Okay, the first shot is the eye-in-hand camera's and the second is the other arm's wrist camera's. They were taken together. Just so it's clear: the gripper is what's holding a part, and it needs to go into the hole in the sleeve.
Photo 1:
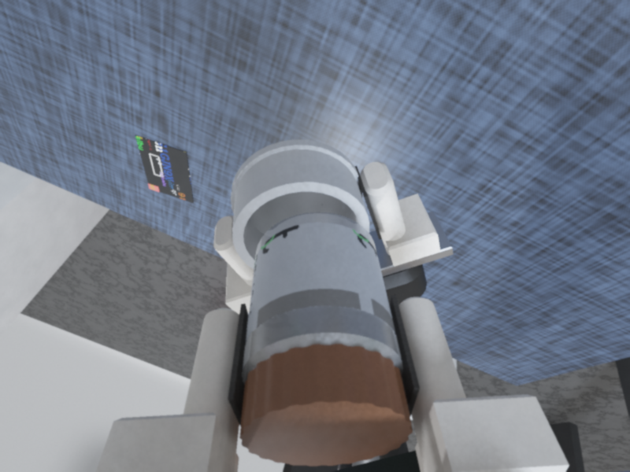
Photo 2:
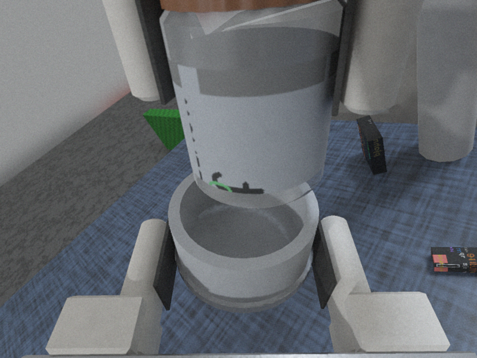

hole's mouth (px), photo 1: (302, 237)
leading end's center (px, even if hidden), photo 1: (315, 254)
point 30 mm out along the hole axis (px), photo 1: (310, 306)
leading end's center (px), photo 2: (257, 168)
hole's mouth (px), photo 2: (243, 202)
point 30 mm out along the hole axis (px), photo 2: (241, 125)
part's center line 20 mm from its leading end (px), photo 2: (254, 108)
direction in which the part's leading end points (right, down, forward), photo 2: [0.08, 0.79, 0.61]
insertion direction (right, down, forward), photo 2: [0.02, 0.74, 0.67]
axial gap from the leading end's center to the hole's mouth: 13 mm
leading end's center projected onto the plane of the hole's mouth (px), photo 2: (256, 196)
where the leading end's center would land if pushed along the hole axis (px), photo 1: (311, 228)

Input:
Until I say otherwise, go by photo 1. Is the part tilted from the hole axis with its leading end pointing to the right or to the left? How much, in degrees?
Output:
right, 4°

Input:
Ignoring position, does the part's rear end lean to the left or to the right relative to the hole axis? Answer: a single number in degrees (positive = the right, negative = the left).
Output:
-4

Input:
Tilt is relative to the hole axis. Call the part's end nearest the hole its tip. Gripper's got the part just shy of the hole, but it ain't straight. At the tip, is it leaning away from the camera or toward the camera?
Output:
Away

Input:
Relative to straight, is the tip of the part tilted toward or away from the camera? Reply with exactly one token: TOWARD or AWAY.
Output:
AWAY

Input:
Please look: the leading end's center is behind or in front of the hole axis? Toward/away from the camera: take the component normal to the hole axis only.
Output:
in front

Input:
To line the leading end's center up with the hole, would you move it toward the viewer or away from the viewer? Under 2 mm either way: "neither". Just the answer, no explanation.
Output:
away

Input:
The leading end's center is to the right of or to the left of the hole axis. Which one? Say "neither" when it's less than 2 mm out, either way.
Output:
right

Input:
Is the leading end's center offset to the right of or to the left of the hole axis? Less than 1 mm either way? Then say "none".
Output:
right
